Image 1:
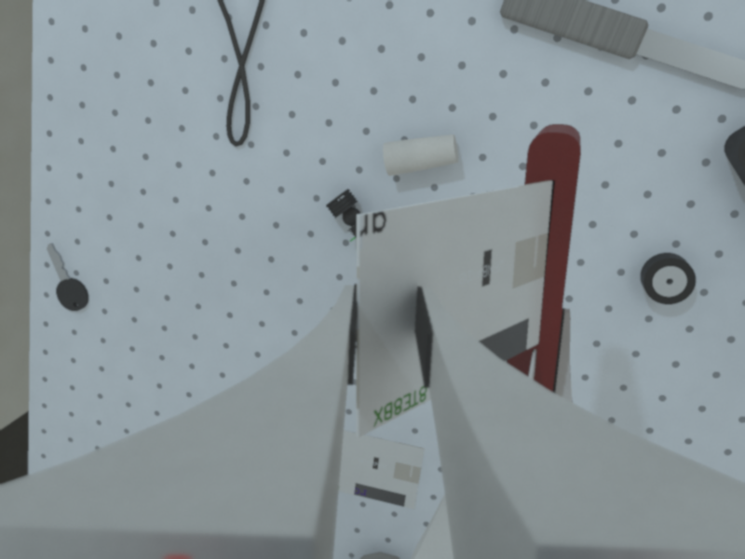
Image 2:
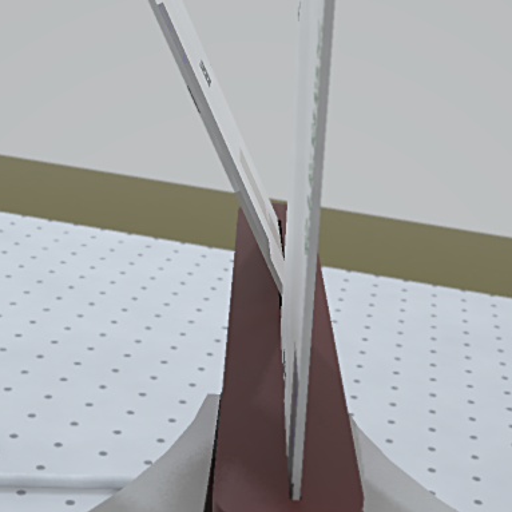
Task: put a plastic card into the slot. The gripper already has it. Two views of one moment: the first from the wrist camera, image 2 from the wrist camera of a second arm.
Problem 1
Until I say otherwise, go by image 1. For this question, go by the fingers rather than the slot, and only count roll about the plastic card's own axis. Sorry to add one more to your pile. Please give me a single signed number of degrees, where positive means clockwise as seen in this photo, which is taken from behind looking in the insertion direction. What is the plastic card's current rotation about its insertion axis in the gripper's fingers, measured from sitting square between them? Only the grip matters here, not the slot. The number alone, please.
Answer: -2.3
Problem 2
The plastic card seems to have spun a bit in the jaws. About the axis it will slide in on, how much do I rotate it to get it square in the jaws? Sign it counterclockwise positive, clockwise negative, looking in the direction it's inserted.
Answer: -2.3°
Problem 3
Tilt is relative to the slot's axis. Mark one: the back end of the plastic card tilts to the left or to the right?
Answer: left
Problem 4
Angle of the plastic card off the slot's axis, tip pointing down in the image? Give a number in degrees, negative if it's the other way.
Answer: 0.9
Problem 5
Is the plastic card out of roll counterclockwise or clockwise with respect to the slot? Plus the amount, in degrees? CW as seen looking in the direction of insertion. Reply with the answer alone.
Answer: counterclockwise, 1.5 degrees
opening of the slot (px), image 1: (544, 264)
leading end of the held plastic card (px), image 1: (544, 264)
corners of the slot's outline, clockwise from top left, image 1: (550, 183), (555, 183), (537, 339), (534, 339)
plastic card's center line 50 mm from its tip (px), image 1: (451, 297)
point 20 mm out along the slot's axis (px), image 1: (540, 281)
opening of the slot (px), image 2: (280, 258)
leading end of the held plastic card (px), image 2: (280, 255)
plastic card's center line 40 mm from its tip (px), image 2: (187, 44)
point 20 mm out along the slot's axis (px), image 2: (286, 148)
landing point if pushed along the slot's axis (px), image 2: (280, 258)
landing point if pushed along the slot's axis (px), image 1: (544, 264)
